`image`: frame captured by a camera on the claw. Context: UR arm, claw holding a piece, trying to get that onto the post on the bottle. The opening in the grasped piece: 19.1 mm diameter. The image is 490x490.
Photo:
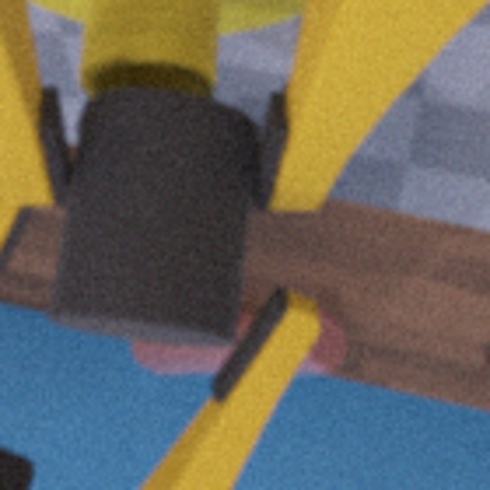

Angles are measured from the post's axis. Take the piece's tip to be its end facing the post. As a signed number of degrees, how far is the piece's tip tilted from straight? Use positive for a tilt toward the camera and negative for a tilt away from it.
+6°
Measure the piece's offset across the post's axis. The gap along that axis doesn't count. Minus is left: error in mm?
3.5 mm
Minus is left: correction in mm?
-3.5 mm
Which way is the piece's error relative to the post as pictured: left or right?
Right
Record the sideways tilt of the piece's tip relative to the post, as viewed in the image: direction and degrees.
Right, 3°
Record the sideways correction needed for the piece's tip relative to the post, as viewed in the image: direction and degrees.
Left, 3°
